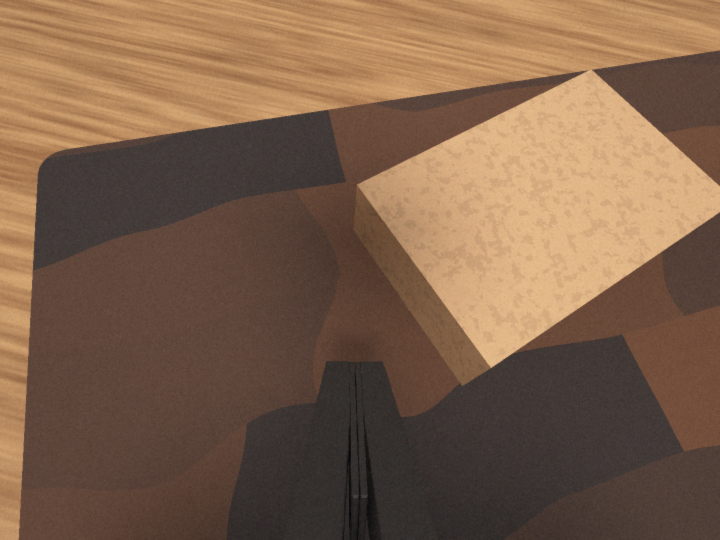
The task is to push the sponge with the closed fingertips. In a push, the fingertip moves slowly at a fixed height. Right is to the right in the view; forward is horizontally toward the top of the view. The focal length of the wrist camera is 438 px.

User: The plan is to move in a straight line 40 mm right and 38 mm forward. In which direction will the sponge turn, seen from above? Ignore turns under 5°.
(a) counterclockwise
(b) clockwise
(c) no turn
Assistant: c

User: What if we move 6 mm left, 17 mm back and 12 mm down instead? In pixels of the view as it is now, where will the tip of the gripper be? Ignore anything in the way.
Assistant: (329, 460)

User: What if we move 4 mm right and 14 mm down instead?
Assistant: (365, 394)
